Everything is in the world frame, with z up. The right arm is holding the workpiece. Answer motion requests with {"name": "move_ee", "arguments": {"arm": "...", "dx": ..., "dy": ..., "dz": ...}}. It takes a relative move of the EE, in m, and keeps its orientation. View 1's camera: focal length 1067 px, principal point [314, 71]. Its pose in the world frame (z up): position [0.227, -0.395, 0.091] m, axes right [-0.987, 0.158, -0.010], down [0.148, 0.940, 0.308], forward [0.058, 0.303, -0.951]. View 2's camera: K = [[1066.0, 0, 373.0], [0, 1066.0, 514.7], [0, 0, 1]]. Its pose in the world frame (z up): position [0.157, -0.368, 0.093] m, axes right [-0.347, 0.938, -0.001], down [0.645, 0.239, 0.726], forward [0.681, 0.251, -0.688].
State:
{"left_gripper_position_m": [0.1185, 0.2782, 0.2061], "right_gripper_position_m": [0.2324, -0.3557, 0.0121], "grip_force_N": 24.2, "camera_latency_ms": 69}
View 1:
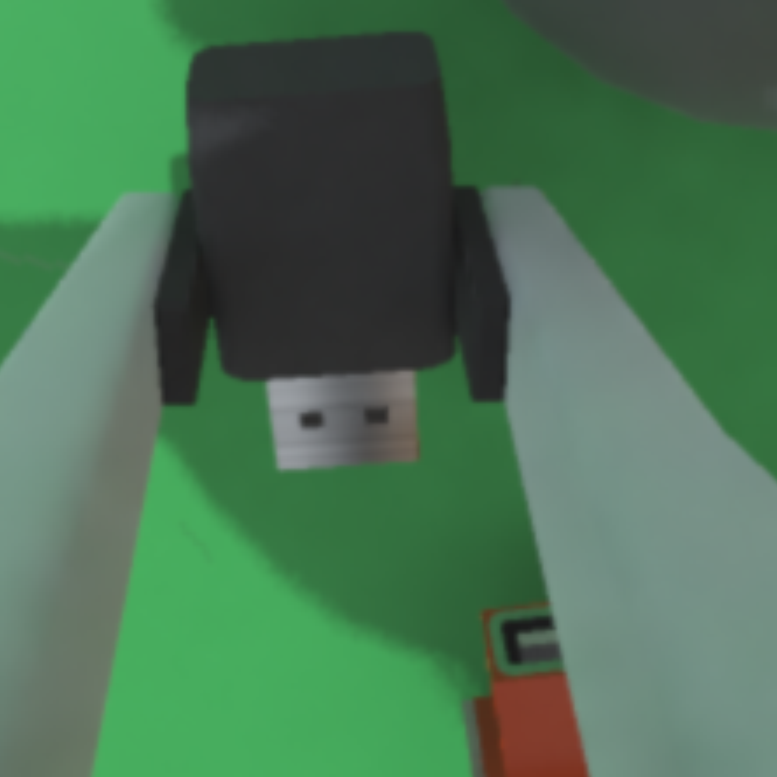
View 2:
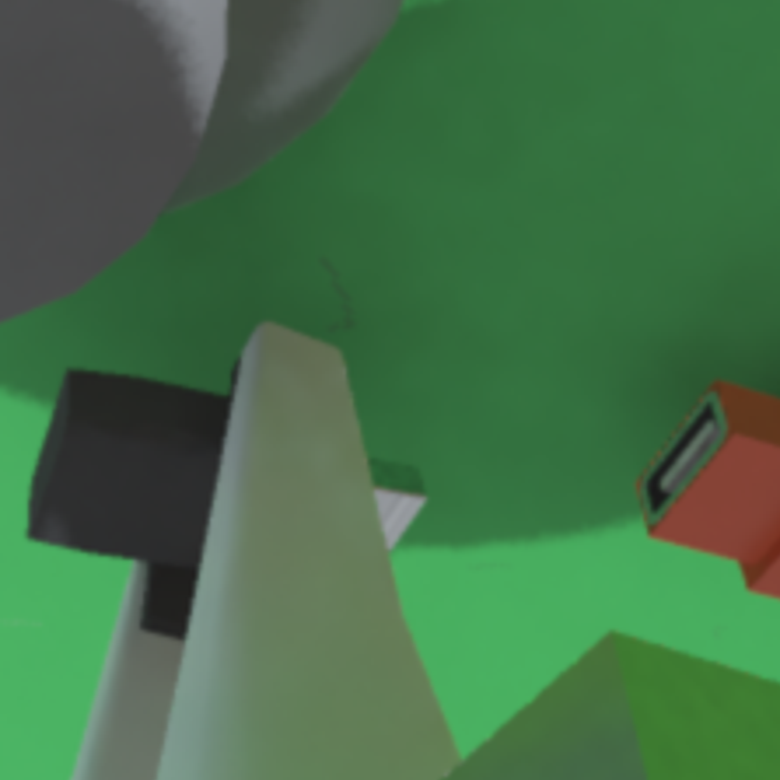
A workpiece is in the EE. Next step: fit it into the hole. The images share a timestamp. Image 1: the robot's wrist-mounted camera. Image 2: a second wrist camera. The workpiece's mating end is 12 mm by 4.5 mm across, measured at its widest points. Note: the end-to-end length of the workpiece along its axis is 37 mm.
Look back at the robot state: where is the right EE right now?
[0.2324, -0.3557, 0.0121]
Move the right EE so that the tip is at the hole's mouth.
{"name": "move_ee", "arguments": {"arm": "right", "dx": -0.0172, "dy": 0.0243, "dz": -0.0010}}
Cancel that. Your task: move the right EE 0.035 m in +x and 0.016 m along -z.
{"name": "move_ee", "arguments": {"arm": "right", "dx": 0.0350, "dy": 0.0000, "dz": -0.0160}}
